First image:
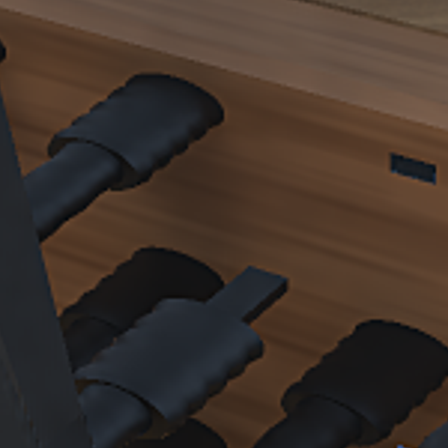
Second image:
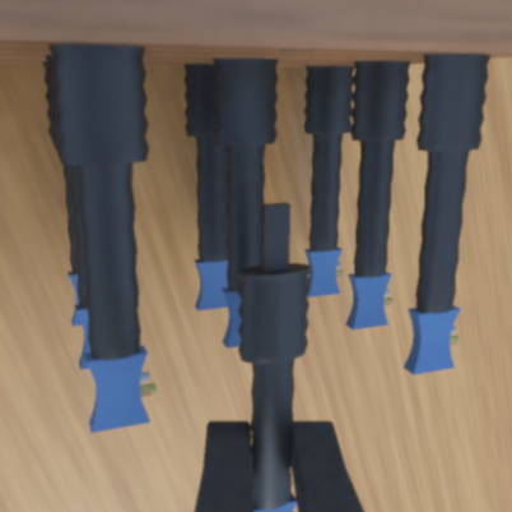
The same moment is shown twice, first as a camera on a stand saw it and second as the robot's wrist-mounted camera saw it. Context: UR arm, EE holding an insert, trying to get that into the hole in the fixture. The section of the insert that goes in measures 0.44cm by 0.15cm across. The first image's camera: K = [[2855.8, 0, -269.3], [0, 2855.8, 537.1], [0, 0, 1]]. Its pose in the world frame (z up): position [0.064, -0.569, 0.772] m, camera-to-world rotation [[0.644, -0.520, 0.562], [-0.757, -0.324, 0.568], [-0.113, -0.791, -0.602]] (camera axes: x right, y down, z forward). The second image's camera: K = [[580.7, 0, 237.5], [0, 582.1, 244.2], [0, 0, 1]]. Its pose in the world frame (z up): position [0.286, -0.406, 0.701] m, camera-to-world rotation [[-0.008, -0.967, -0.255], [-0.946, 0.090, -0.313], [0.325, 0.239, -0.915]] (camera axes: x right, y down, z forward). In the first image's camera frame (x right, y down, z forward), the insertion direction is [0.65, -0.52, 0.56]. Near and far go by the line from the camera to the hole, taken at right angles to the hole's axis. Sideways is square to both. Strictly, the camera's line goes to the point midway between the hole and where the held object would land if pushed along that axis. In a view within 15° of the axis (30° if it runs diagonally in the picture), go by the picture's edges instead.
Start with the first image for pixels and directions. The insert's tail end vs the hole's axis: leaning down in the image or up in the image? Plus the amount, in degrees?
0.0°
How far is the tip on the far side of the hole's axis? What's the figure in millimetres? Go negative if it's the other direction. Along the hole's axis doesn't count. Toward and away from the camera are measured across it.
2.5
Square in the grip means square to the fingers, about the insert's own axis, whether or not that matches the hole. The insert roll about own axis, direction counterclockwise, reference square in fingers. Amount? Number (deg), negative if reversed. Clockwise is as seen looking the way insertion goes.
-18.9
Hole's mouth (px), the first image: [412, 168]
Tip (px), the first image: [269, 278]
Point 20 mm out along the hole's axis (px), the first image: [306, 259]
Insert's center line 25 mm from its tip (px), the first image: [123, 403]
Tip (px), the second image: [276, 204]
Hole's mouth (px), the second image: [296, 50]
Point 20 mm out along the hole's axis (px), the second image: [293, 185]
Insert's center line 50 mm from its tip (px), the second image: [271, 477]
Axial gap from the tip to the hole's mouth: 23.1 mm
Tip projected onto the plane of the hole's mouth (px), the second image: [278, 50]
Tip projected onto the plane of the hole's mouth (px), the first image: [391, 173]
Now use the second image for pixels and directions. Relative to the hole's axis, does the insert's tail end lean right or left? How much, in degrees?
0.0°
